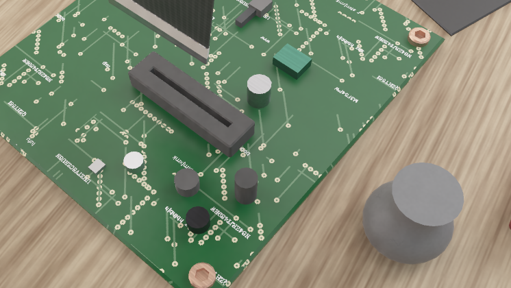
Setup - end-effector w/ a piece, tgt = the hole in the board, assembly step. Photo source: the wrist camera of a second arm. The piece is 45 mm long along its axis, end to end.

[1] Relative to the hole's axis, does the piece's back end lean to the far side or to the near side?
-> Near side
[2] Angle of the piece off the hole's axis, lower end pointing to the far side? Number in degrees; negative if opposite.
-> +22.7
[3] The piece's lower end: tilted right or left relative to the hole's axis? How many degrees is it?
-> Left, 1.4°
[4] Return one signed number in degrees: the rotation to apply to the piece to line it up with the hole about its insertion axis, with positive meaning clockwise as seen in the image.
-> 9.3
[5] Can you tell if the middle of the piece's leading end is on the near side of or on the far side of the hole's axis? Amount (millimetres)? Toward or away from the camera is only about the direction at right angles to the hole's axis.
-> Far side, 7.0 mm
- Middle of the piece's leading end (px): (158, 32)
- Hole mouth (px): (189, 96)
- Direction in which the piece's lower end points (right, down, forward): [-0.09, 0.08, 0.99]
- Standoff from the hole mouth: 15.5 mm
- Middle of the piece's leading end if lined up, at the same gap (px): (183, 53)
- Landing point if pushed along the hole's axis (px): (167, 76)
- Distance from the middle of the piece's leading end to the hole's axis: 8.4 mm
